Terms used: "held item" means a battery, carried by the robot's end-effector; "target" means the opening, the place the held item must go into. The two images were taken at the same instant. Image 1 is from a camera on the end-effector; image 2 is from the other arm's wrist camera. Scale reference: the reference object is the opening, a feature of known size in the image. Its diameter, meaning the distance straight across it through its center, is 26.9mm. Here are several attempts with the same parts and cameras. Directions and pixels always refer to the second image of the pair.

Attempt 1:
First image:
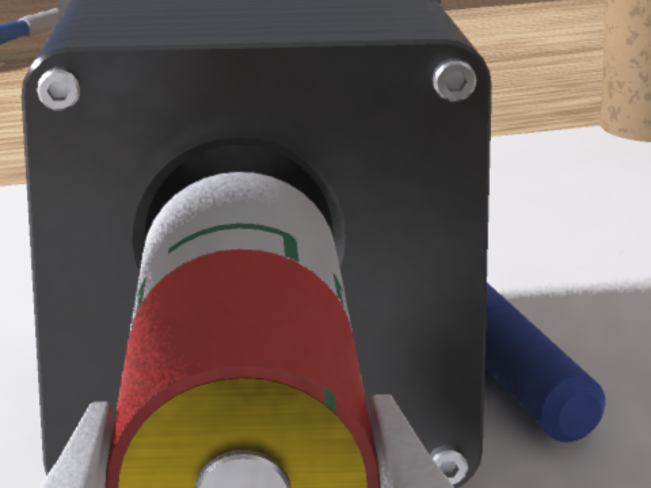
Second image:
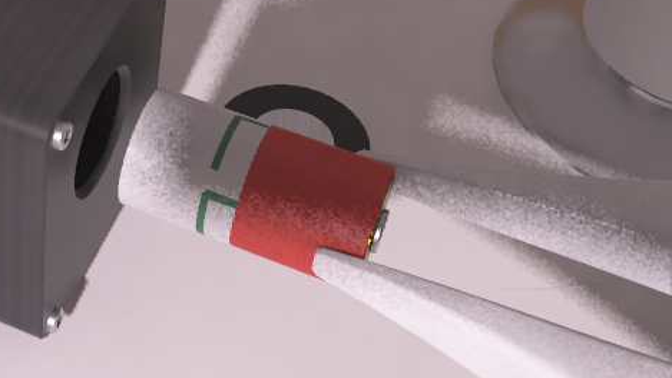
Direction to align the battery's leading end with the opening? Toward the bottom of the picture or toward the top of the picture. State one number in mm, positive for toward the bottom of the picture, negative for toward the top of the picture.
0
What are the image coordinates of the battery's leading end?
(141, 144)

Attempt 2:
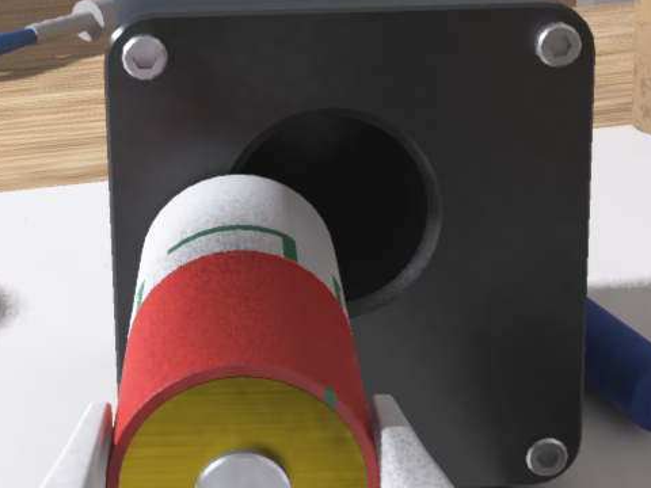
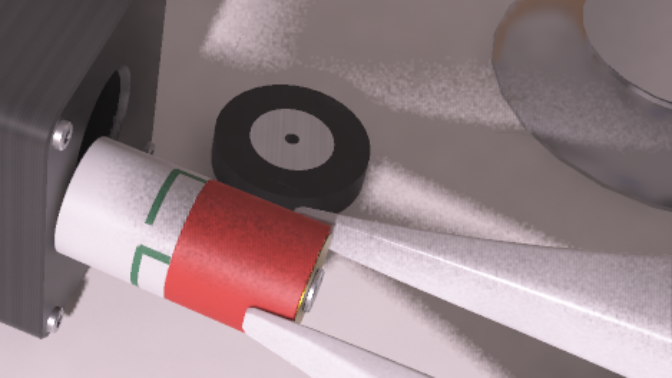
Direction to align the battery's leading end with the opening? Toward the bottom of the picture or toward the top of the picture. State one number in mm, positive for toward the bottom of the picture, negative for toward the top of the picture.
-14
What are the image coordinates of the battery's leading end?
(80, 193)

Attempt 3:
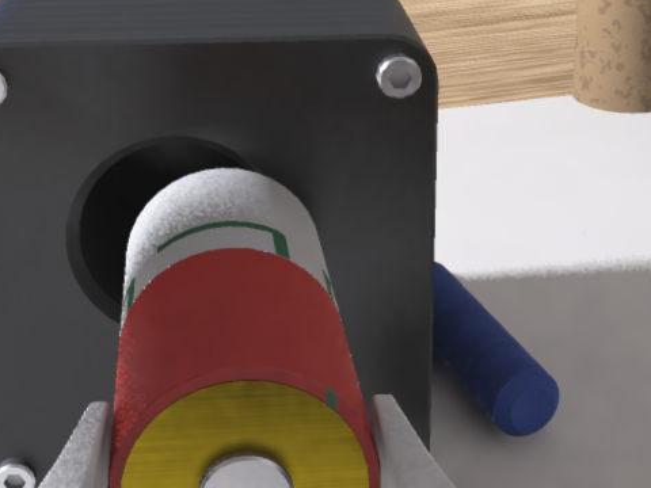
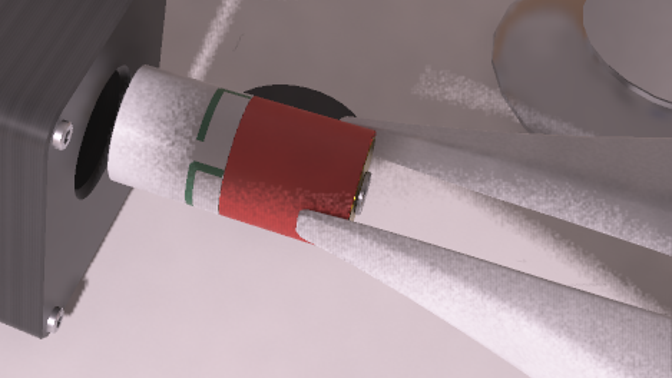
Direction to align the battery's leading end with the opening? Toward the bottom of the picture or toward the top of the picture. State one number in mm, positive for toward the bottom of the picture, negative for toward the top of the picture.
4
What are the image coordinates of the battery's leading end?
(128, 122)

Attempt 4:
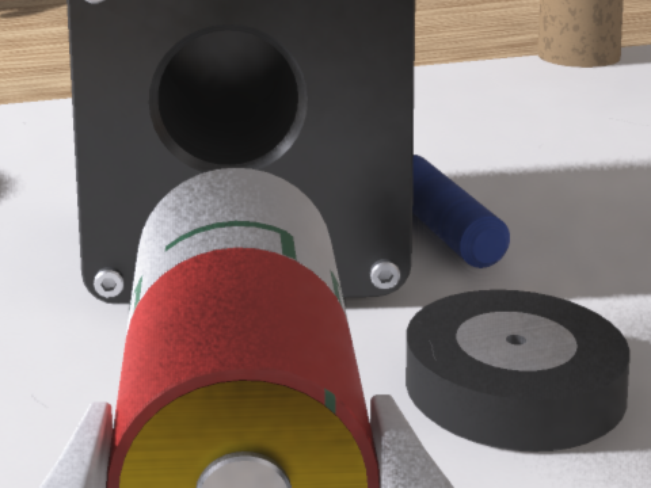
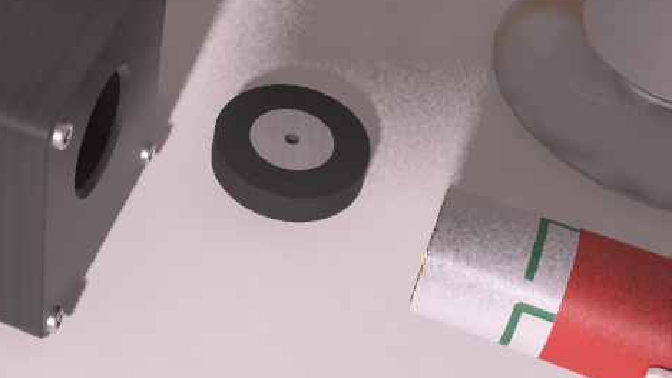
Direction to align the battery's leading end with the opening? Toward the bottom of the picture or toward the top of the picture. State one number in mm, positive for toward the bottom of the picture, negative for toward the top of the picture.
0
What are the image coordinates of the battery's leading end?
(428, 245)

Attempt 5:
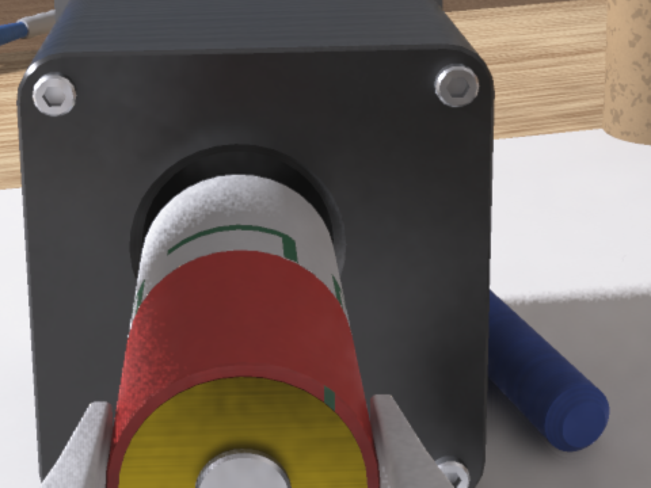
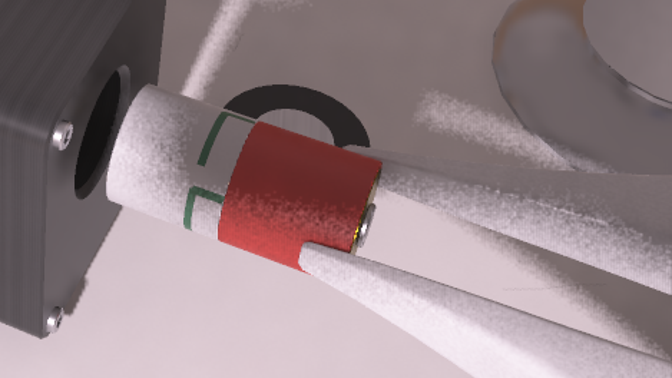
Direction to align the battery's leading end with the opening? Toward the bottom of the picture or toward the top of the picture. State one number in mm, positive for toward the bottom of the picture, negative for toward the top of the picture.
0
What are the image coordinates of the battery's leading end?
(129, 141)

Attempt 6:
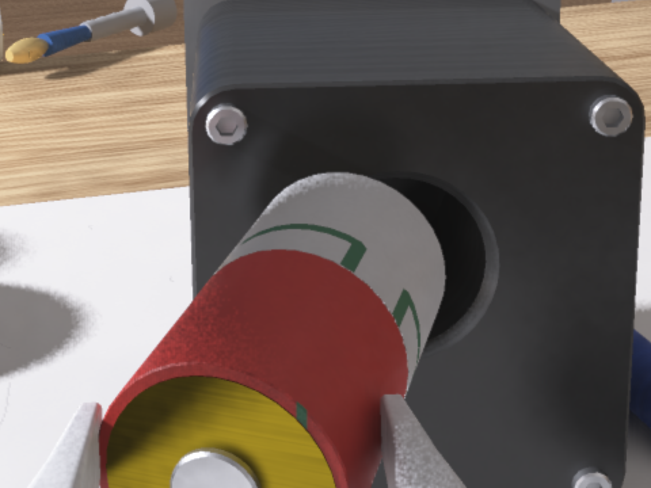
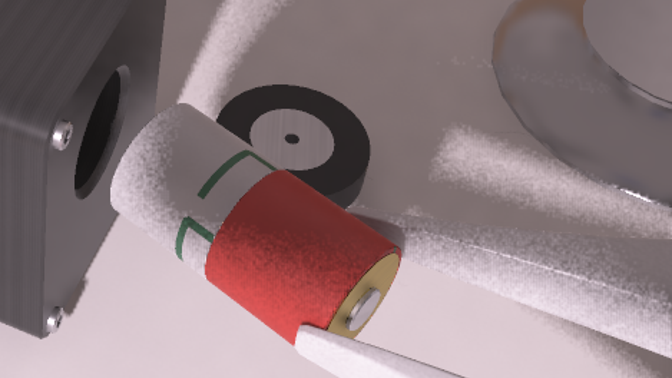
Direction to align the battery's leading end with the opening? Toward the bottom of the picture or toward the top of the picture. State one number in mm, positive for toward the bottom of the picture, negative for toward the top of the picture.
-1
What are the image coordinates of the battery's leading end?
(152, 156)
